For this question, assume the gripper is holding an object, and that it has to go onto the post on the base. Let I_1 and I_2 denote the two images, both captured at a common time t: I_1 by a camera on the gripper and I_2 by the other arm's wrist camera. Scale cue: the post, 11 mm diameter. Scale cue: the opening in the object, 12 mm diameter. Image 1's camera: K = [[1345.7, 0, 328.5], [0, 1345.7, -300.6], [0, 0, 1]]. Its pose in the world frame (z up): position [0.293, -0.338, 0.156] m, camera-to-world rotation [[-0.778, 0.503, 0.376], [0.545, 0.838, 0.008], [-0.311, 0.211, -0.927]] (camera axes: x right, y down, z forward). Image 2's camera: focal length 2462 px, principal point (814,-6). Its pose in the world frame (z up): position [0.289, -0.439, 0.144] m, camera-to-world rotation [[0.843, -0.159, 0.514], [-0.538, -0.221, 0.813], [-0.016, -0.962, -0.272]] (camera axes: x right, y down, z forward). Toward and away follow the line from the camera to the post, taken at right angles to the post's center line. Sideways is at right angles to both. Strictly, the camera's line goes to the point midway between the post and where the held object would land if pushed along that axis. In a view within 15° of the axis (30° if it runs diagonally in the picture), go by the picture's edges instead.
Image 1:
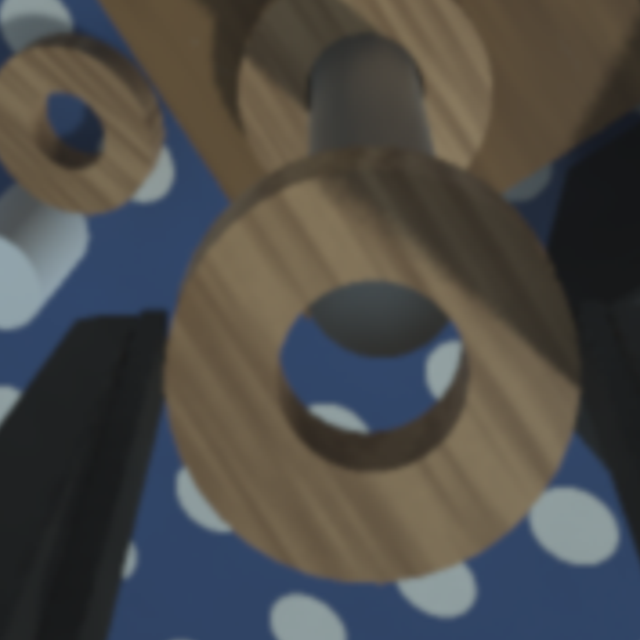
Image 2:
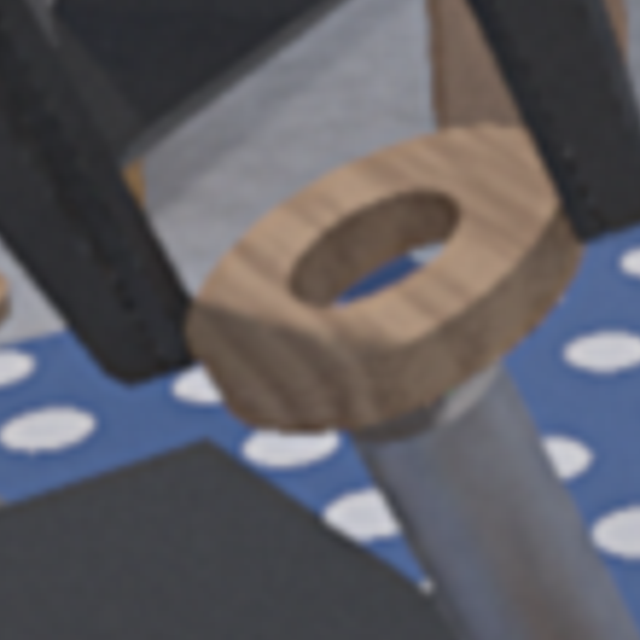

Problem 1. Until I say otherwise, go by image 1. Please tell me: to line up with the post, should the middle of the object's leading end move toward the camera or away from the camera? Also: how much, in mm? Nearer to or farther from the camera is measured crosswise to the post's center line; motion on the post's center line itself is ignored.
toward, 2 mm
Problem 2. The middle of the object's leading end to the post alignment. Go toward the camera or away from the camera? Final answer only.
toward
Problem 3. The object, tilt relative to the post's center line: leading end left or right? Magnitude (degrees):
left, 1°
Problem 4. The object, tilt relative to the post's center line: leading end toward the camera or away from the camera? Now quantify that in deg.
0°
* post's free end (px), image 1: (382,279)
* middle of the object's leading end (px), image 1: (369,340)
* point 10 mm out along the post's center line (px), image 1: (388,350)
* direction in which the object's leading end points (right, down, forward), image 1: [-0.02, -0.01, 1.00]
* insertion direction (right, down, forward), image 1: [0.00, -0.01, 1.00]
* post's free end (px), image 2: (420,386)
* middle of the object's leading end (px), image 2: (404,302)
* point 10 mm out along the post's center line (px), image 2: (356,264)
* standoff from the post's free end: 5 mm
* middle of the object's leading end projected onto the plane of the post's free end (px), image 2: (437,366)
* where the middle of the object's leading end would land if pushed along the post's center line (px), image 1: (367,302)
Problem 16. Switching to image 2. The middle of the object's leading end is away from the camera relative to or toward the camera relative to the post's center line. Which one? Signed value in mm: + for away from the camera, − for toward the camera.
1
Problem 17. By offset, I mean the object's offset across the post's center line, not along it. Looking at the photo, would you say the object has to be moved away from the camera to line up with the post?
No
